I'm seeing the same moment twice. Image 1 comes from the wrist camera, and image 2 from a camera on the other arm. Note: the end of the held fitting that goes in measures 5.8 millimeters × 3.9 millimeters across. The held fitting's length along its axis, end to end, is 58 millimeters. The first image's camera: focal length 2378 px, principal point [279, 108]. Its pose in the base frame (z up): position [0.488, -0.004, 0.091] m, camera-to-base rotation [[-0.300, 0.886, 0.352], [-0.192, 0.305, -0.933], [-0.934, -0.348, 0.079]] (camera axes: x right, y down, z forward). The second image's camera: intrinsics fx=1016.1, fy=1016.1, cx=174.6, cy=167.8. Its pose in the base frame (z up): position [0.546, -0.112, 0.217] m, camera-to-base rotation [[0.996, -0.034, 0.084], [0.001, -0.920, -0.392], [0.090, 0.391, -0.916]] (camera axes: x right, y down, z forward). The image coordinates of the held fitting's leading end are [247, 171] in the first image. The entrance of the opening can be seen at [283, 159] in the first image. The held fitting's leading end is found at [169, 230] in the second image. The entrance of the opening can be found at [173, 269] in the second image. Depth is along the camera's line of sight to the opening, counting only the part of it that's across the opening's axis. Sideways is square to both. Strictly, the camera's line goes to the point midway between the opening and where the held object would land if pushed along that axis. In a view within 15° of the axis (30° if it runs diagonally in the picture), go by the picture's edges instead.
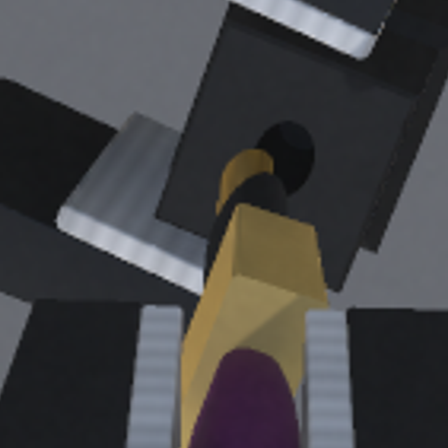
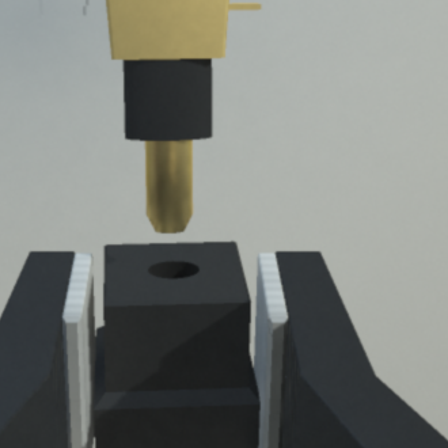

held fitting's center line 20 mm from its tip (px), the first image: [244, 290]
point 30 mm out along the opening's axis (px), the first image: [199, 310]
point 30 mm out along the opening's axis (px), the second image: [173, 39]
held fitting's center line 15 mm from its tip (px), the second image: [168, 109]
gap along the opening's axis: 6.4 mm
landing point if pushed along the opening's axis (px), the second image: [169, 276]
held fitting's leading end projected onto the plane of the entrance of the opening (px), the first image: [263, 144]
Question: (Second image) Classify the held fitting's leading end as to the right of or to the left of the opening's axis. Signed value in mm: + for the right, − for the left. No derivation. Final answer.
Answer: -0.5
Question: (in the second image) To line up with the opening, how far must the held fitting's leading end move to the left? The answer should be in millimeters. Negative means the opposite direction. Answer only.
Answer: -0.5
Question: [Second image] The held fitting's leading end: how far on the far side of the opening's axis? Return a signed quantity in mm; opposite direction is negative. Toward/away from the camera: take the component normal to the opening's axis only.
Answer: -1.9
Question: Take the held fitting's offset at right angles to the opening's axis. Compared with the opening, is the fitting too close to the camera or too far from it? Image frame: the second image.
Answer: Too close
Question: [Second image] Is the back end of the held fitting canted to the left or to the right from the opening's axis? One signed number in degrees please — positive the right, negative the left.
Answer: -1
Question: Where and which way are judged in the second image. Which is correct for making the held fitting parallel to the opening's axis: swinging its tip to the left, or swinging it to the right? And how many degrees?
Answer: 1 degree left
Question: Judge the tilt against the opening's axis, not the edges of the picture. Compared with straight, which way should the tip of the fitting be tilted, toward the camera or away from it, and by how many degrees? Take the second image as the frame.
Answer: Away from the camera, 11°
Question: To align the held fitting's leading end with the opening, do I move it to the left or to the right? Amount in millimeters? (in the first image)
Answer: 1.9 mm right
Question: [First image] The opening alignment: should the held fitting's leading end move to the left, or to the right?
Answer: right
